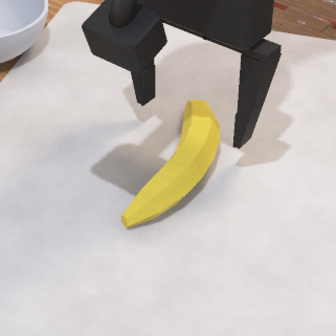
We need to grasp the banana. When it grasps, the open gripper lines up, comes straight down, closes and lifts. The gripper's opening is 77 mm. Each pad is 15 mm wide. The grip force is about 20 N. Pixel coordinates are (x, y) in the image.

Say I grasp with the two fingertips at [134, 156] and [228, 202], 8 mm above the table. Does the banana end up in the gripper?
Yes
